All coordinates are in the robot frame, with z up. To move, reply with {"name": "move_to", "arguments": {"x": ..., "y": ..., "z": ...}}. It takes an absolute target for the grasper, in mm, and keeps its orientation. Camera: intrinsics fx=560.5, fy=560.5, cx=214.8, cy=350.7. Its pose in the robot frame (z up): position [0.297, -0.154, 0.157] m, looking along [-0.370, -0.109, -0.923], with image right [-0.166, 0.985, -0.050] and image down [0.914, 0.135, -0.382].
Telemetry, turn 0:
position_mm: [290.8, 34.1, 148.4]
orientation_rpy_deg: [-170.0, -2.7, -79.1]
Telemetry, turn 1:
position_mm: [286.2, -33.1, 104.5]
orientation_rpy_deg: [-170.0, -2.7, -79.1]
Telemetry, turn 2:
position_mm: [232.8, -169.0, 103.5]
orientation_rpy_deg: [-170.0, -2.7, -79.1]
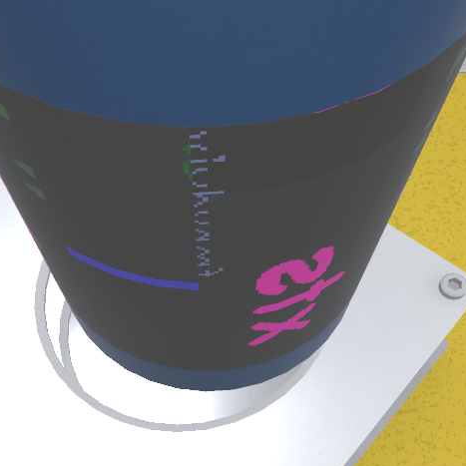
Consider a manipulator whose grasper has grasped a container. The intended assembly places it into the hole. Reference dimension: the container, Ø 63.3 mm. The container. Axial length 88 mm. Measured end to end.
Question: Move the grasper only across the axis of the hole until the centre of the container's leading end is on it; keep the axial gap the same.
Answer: {"name": "move_to", "arguments": {"x": 234.1, "y": -175.7, "z": 103.5}}
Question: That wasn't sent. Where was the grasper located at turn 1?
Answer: [286.2, -33.1, 104.5]
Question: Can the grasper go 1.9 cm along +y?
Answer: {"name": "move_to", "arguments": {"x": 232.8, "y": -150.0, "z": 103.5}}
